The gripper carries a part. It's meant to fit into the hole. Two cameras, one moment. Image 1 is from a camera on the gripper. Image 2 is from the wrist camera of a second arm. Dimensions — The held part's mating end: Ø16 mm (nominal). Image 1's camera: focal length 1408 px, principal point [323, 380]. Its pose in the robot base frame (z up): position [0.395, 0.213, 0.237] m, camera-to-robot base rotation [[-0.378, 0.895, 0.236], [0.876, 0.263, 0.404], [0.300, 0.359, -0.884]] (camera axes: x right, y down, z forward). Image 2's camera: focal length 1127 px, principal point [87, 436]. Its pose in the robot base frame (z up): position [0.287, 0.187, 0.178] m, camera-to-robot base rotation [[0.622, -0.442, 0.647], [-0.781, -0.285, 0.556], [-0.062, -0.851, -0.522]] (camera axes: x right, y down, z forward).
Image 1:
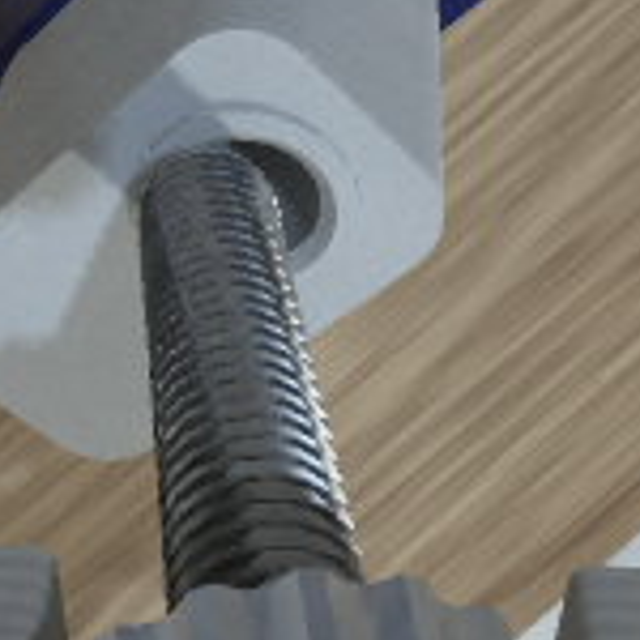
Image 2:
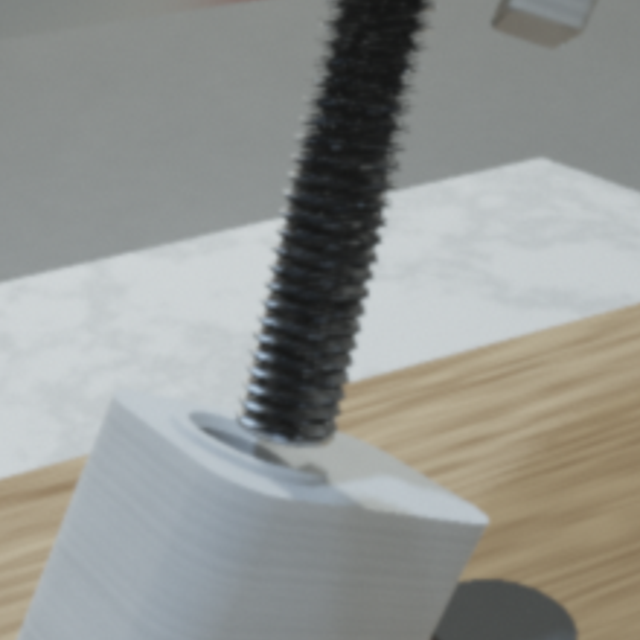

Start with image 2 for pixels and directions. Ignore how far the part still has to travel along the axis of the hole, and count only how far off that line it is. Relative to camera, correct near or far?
Far
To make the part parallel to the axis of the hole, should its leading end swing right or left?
Left
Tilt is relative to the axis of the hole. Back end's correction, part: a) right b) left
a
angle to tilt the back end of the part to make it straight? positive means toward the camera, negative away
-6.5°
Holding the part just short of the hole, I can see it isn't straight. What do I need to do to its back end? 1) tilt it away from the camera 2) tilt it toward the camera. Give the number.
1
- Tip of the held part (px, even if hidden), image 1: [206, 208]
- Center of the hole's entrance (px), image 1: [247, 212]
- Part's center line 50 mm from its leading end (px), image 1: [250, 494]
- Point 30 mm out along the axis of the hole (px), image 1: [221, 383]
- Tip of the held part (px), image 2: [284, 430]
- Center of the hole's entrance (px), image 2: [249, 439]
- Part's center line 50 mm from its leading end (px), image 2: [359, 99]
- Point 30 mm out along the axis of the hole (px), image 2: [325, 263]
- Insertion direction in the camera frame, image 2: [-0.35, 0.90, 0.27]
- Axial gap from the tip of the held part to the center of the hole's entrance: 0.42 cm
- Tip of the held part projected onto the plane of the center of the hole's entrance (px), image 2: [273, 454]
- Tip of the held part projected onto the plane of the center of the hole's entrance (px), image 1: [210, 187]
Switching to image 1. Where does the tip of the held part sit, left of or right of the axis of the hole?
Left
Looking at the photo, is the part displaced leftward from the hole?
Yes
